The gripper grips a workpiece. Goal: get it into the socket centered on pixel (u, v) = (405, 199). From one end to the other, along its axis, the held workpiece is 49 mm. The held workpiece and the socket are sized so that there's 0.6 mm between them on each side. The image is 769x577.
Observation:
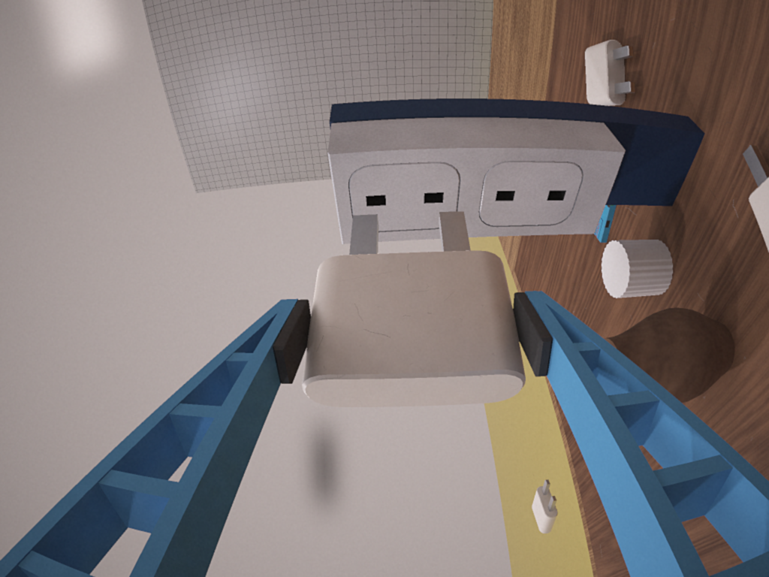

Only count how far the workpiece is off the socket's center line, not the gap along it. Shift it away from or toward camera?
Away

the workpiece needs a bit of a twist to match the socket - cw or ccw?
cw

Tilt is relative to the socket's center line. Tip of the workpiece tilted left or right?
Right

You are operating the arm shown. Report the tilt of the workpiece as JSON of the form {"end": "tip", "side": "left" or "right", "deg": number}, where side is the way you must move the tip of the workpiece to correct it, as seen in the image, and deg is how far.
{"end": "tip", "side": "left", "deg": 3}

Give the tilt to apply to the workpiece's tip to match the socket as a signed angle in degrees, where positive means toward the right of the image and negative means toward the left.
-3°
